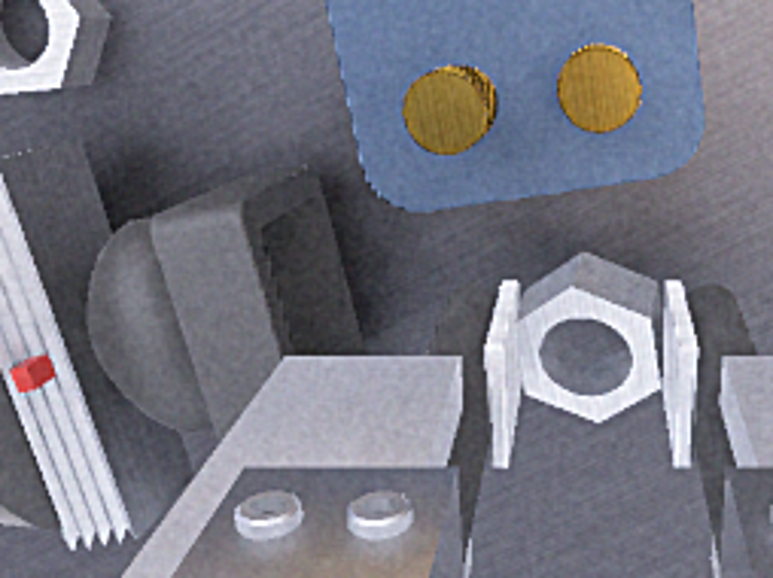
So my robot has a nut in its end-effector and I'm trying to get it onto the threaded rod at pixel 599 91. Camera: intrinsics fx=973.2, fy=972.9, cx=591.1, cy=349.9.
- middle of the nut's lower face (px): (596, 318)
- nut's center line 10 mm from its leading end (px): (585, 357)
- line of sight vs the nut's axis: 33°
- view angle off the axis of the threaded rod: 4°
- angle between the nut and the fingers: 14°
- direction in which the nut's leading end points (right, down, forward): [0.15, -0.55, 0.82]
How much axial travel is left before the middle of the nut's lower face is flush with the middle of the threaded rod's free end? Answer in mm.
Can't tell exactly from nearly end-on: probably 0 to 14 mm. A side view would help.
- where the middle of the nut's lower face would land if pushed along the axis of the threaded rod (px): (596, 311)
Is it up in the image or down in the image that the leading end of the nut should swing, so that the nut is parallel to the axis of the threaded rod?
down
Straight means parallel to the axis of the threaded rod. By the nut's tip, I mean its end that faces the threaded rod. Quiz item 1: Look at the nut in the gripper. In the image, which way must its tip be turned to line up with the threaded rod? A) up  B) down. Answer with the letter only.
B
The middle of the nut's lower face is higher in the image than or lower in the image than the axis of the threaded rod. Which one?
lower
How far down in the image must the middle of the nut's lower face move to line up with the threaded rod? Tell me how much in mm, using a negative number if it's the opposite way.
-32
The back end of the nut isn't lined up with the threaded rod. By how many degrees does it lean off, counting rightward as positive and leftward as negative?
-9°
